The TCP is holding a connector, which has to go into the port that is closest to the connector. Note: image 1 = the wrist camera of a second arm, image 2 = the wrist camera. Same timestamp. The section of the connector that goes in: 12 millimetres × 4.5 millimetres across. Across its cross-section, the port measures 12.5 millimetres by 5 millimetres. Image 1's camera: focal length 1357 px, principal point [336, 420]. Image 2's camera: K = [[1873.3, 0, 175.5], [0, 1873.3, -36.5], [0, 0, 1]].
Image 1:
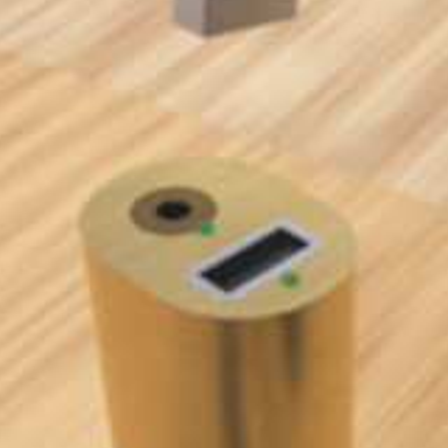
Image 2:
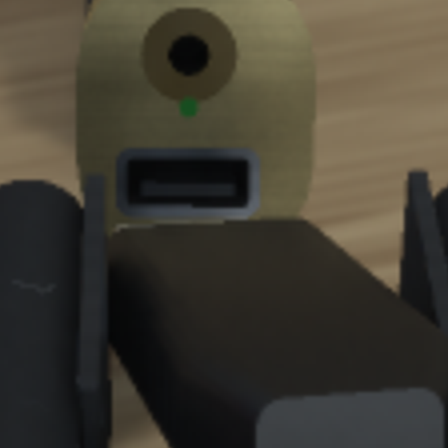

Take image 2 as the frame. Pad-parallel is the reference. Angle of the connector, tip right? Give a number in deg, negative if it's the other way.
-10.9
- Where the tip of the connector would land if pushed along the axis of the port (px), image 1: [247, 263]
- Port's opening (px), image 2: [188, 182]
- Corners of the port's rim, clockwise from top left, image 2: [126, 157], [249, 158], [249, 207], [126, 206]
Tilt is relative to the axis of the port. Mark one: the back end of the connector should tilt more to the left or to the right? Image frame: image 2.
left
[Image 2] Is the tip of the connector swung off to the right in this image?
No.
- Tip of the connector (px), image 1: [235, 22]
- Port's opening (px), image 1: [255, 259]
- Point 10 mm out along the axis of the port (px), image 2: [190, 203]
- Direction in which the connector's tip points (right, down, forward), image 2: [-0.20, -0.09, 0.98]
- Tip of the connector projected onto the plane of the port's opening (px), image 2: [177, 182]
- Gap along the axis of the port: 27 mm
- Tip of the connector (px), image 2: [181, 245]
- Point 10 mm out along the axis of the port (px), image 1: [251, 178]
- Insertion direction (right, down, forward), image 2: [-0.01, -0.09, 1.00]
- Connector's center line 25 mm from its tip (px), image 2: [250, 326]
